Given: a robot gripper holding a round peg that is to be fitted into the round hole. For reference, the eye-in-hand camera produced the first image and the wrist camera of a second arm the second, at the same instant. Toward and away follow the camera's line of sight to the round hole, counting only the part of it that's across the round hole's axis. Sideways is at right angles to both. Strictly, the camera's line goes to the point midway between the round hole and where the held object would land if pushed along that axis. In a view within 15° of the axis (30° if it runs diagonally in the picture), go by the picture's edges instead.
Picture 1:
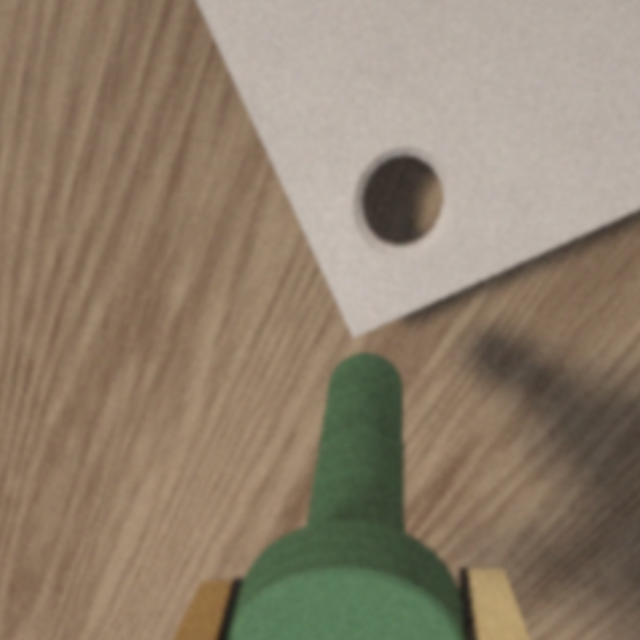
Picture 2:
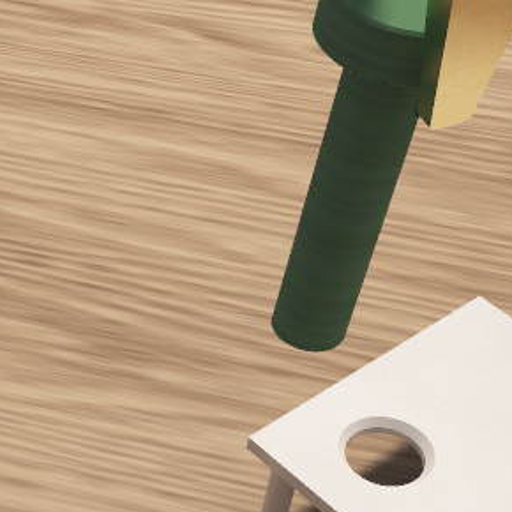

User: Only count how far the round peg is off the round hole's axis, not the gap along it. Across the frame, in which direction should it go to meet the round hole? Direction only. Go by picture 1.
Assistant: right

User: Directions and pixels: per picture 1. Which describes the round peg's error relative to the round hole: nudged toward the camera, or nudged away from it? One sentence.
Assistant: It's nudged away from the camera.

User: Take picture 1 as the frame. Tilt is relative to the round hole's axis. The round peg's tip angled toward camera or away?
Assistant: away
